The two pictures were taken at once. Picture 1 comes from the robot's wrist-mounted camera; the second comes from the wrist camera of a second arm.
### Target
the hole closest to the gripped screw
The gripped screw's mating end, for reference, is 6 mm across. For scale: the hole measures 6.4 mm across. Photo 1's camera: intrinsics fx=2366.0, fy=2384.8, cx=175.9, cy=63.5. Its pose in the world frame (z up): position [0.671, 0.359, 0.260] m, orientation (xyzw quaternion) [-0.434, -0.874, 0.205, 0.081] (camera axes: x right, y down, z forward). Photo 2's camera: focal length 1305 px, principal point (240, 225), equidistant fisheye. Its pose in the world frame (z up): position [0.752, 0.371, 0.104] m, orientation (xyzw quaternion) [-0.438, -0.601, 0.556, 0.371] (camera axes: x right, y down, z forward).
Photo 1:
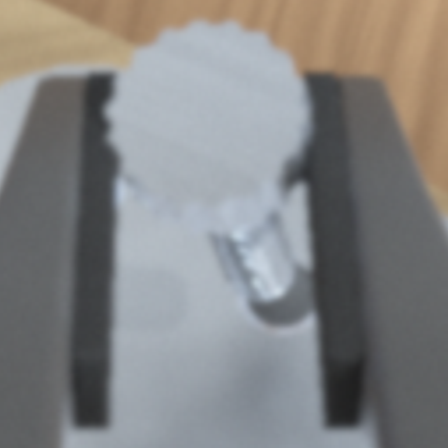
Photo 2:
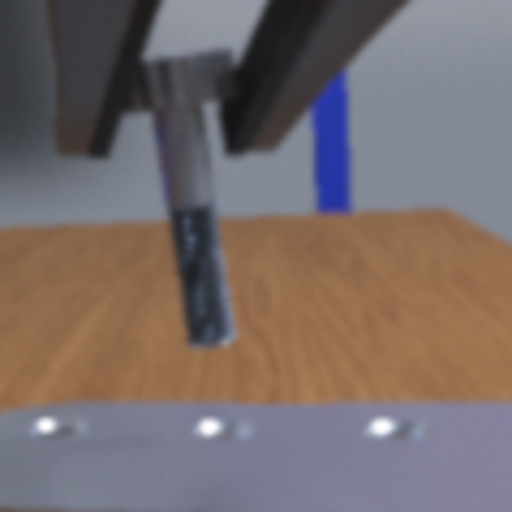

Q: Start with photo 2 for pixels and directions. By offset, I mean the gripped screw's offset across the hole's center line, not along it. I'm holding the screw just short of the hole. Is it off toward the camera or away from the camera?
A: It's off toward the camera.

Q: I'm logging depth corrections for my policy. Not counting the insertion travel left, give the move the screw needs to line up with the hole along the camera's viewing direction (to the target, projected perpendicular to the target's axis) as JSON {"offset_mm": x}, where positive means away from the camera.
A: {"offset_mm": 2.5}

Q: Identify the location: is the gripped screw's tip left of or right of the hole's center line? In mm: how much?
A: 1.2 mm left

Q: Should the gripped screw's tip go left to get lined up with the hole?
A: No

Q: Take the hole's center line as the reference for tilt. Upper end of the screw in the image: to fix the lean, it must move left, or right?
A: right

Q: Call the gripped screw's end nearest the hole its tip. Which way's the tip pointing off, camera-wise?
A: Away from the camera.

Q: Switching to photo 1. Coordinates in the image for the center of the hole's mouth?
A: (281, 290)

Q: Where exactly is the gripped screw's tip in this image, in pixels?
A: (260, 267)

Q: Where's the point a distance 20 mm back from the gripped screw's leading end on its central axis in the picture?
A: (229, 180)

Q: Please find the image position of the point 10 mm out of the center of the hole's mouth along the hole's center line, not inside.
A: (282, 249)

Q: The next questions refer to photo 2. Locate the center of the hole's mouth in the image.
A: (226, 429)

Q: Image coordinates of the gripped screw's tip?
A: (212, 341)

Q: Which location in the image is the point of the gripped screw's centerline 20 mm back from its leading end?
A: (185, 170)

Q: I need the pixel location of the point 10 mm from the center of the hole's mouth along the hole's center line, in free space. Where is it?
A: (222, 347)

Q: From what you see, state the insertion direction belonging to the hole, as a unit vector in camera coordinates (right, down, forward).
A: [0.04, 0.99, 0.11]

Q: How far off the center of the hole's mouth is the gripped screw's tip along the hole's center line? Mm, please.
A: 11.2 mm

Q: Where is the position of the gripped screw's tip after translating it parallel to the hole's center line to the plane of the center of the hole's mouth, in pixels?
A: (216, 435)

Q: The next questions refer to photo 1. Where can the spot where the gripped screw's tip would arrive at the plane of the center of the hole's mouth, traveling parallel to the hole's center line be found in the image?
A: (260, 313)

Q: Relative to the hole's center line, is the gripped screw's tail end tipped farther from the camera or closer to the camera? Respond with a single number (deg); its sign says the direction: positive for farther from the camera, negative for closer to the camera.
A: -1
